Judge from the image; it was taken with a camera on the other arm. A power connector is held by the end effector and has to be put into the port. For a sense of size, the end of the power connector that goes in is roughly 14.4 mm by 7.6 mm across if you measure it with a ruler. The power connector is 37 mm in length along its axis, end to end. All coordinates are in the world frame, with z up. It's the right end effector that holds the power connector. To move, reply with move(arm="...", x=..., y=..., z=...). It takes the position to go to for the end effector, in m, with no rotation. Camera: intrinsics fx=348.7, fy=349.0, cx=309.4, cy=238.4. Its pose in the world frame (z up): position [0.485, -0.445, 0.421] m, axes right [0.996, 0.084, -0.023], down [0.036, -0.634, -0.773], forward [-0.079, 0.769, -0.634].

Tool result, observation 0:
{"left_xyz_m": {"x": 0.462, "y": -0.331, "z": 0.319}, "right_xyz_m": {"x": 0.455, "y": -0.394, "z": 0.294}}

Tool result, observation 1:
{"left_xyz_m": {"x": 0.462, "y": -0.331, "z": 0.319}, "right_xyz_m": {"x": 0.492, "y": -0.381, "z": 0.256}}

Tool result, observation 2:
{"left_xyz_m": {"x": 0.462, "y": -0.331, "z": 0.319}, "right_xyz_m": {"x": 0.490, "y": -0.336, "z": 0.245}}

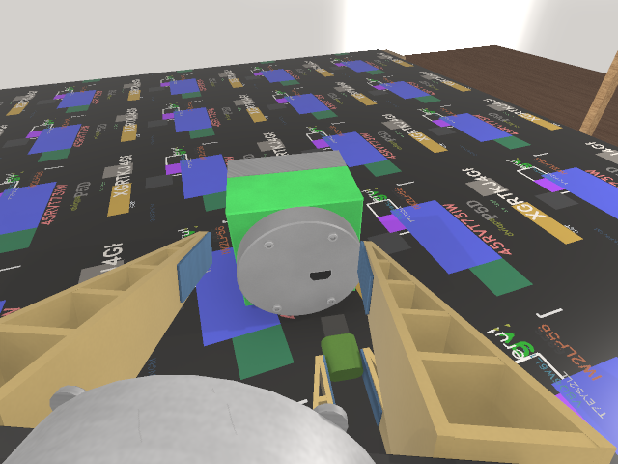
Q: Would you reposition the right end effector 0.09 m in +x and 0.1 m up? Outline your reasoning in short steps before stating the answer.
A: Now at {"x": 0.490, "y": -0.336, "z": 0.245}
Move by {"x": 0.090, "y": 0.000, "z": 0.100}
x: 0.490 + 0.090 = 0.580
y: -0.336 + 0.000 = -0.336
z: 0.245 + 0.100 = 0.345
Answer: move(arm="right", x=0.580, y=-0.336, z=0.345)
